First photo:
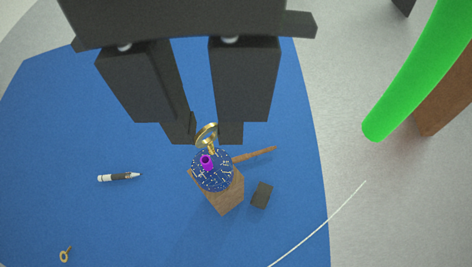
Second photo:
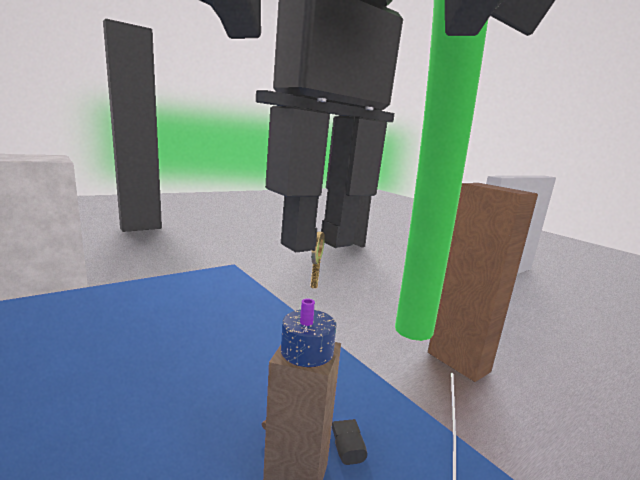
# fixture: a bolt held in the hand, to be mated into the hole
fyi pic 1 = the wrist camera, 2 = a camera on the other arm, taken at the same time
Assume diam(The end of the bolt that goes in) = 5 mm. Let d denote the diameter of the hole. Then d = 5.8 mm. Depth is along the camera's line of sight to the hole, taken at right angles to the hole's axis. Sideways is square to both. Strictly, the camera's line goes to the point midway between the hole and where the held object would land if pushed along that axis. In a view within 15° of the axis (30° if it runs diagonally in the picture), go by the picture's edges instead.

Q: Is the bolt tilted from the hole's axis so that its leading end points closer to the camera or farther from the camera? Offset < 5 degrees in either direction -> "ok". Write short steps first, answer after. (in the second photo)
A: If it were straight, the bolt would be seen about 66° from end-on
It's seen about 66° from end-on
Its rear end leans 66 - 66 = 0°
Answer: ok

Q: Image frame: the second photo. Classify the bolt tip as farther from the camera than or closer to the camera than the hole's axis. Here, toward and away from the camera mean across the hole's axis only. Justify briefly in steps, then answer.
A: The second photo: leading end at (313, 287), hole at (308, 301)
The first photo: leading end at (211, 152), hole at (205, 159)
Let g be the gap along the axis, d the offset away from the second photo's camera, and s the offset to the right in the second photo
s ≈ 2.9 mm
In the second photo it looks 9.5 mm out along the axis: 0.9 g + 0.44 d = 9.5
In the first photo it looks 7.0 mm across the axis (right is positive): 0.88 d + 0.47 s = 7.0
Solving: g = 7.4 mm, d = 6.4 mm
Answer: Farther

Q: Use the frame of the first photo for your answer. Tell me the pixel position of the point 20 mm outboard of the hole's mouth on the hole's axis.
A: (200, 149)

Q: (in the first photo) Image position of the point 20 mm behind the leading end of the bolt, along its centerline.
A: (208, 140)

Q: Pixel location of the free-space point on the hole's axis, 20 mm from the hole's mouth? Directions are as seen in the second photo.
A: (310, 272)

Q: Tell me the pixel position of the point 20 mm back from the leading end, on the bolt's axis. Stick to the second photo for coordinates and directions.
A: (317, 258)

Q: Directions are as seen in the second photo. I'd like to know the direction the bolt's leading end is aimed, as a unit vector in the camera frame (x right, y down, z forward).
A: [-0.11, 0.95, 0.30]

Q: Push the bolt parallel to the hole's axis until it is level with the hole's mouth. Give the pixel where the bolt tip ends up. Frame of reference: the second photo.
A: (313, 297)

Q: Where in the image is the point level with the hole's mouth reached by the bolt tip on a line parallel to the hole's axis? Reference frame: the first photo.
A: (213, 155)
